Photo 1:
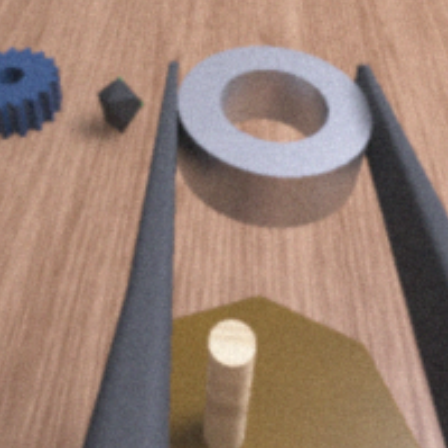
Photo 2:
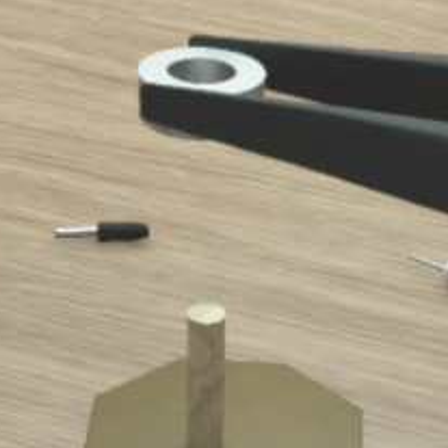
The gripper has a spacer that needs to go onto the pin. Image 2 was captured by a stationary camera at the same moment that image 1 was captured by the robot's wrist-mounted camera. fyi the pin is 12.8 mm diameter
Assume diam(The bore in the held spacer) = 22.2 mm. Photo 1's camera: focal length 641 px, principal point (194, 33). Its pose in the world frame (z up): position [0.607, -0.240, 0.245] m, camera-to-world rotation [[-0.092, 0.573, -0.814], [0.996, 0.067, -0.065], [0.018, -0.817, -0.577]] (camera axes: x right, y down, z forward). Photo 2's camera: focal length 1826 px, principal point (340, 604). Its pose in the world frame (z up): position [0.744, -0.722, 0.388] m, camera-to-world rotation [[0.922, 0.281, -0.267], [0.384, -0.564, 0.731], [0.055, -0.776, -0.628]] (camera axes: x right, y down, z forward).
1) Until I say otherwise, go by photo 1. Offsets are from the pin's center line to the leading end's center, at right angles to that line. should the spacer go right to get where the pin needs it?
no

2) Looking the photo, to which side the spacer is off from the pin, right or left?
Right

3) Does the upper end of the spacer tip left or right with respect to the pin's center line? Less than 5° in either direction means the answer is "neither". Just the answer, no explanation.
neither

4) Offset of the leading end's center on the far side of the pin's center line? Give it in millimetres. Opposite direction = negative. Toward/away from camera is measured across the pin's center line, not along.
4

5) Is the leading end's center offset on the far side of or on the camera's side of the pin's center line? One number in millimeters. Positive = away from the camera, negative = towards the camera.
4

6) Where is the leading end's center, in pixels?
(266, 154)

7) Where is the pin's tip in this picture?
(232, 342)

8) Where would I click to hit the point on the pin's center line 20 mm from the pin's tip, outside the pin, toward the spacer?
(236, 299)

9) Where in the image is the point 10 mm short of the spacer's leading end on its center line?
(271, 120)

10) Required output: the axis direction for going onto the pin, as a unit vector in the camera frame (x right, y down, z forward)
[-0.02, 0.82, 0.58]

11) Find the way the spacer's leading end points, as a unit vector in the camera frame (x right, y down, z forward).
[-0.05, 0.82, 0.57]

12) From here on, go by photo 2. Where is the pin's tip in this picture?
(206, 313)

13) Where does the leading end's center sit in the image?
(201, 116)

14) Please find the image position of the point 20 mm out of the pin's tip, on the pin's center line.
(206, 260)

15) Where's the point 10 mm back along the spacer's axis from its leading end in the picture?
(201, 85)

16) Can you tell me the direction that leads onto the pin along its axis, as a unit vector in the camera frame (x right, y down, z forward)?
[-0.06, 0.78, 0.63]

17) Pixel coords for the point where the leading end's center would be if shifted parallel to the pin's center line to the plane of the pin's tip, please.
(199, 305)

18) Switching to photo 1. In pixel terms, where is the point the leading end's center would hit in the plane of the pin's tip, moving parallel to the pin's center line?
(246, 328)
